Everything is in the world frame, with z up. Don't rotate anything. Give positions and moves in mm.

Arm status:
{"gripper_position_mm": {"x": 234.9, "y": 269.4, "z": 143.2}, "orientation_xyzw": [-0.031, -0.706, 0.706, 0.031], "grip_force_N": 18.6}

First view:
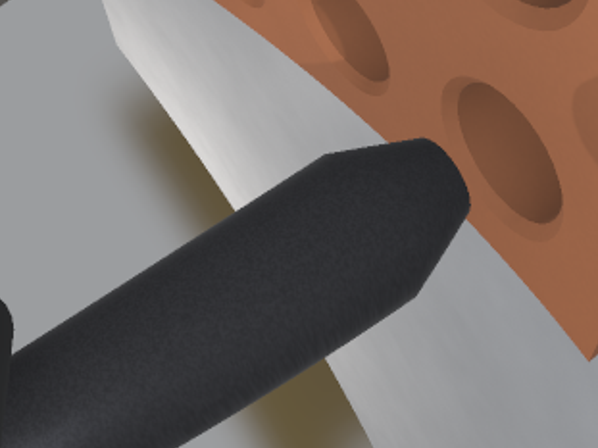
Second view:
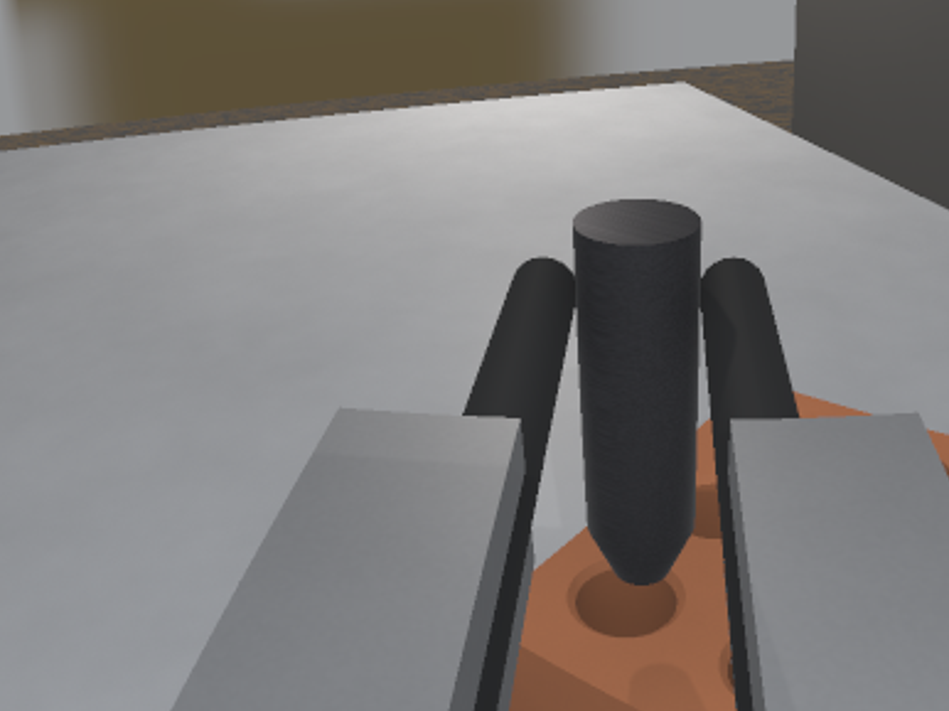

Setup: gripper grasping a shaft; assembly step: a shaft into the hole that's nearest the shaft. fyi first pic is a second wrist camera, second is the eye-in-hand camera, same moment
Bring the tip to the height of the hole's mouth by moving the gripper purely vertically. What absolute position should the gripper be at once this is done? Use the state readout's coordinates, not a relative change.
{"x": 234.9, "y": 269.4, "z": 132.6}
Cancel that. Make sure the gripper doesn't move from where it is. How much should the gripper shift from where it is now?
{"x": 0.0, "y": 0.0, "z": 0.0}
